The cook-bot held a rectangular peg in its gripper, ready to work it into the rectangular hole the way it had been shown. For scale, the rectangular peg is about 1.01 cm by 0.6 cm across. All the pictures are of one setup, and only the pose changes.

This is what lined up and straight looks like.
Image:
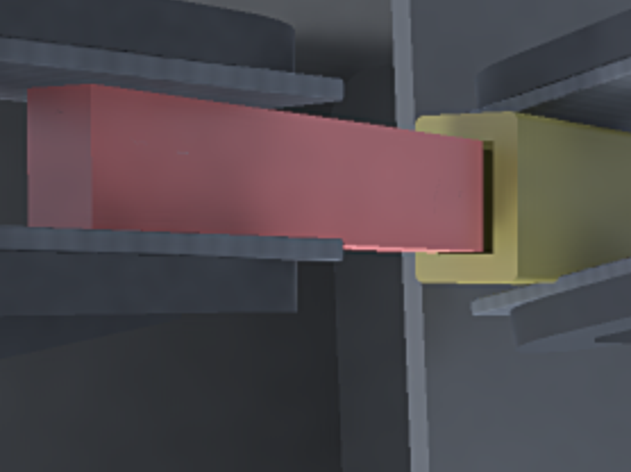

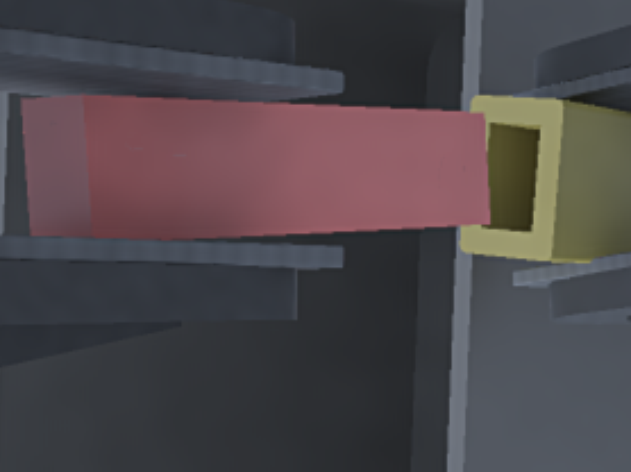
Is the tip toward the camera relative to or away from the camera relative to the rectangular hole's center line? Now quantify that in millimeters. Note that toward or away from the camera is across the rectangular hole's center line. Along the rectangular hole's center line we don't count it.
toward, 2.5 mm
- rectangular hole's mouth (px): (510, 177)

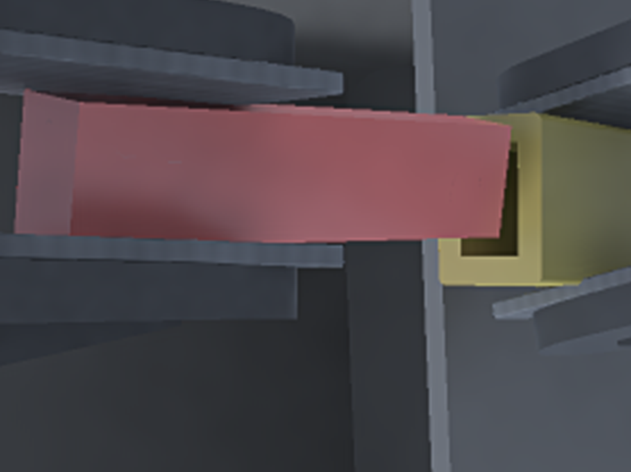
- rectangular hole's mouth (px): (489, 199)

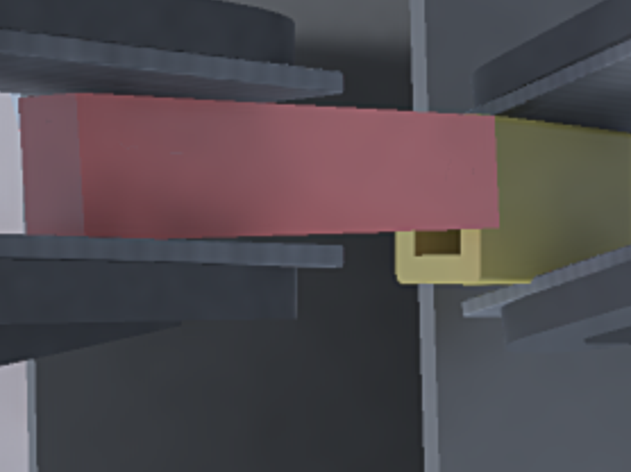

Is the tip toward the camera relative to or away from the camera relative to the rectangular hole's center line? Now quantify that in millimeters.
toward, 5.2 mm
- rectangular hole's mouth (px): (437, 199)

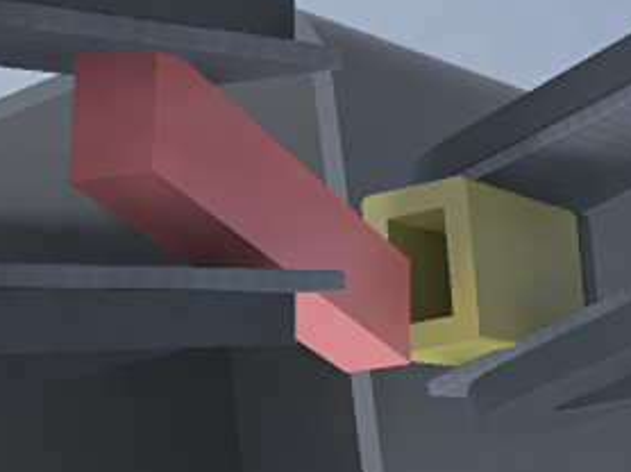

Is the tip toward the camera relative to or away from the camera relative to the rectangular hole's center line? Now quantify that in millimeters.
away, 0.8 mm
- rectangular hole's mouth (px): (419, 266)

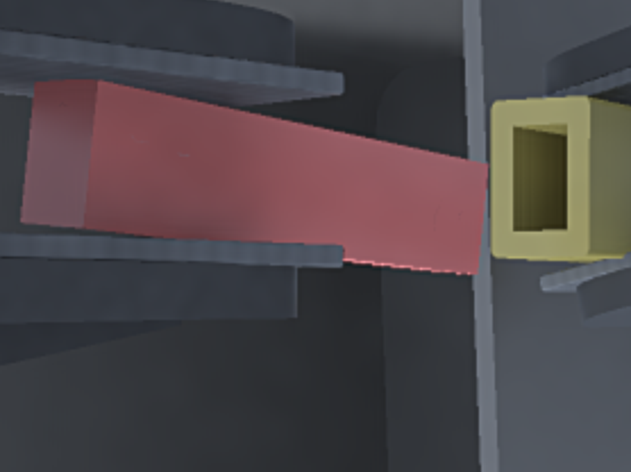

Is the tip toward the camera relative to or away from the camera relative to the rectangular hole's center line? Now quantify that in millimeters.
0.0 mm
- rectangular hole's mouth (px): (539, 177)

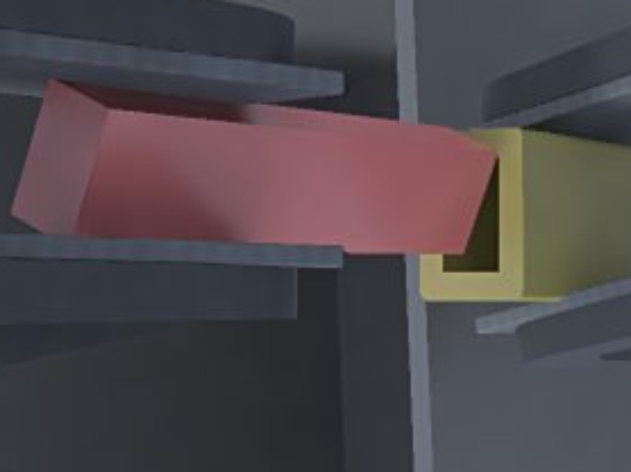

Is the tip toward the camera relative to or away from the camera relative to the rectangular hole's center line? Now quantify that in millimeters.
away, 1.7 mm
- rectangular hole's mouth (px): (470, 215)

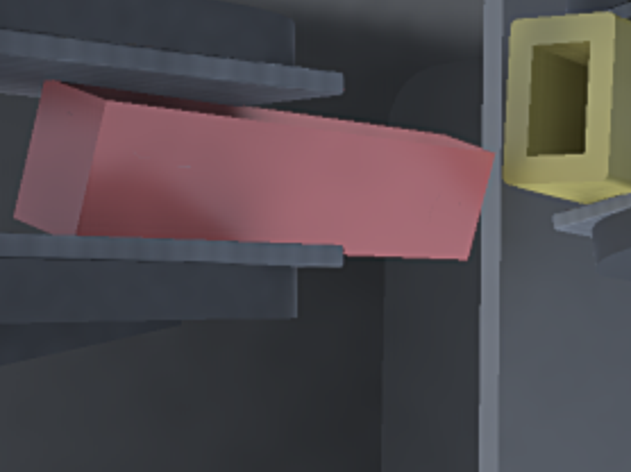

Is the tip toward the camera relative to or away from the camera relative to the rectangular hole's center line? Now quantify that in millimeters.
away, 5.8 mm
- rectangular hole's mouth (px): (558, 99)
